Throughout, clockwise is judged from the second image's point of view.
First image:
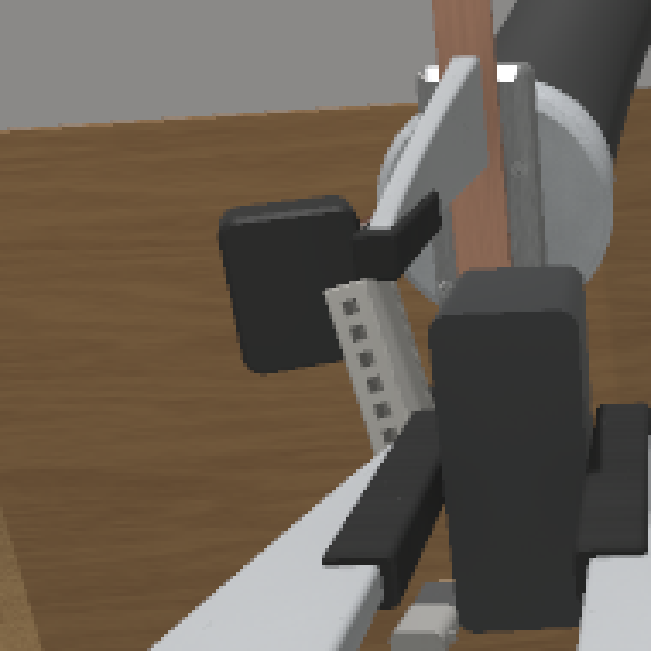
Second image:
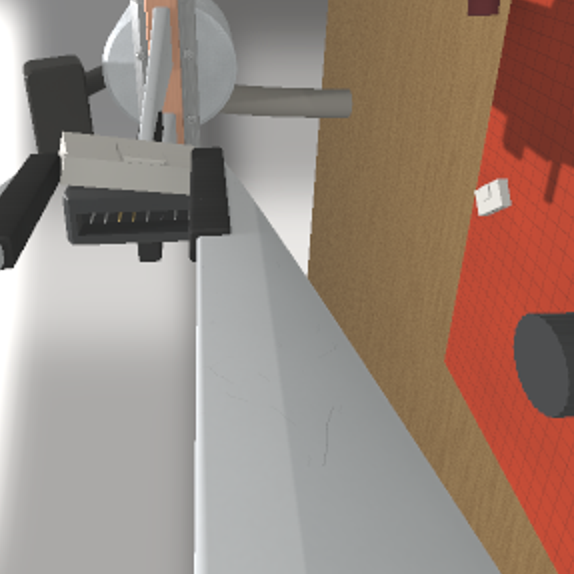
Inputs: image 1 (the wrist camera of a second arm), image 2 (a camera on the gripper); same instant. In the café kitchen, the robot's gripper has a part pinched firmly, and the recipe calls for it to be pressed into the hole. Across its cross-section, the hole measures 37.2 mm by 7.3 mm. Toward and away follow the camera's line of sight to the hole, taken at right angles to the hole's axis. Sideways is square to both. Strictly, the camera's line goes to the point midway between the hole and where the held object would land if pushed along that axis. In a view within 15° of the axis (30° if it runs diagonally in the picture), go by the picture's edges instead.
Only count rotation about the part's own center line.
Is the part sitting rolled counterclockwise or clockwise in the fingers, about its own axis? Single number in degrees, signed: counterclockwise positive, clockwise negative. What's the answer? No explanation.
-15
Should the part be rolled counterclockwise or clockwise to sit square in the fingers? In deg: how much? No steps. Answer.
15° counterclockwise
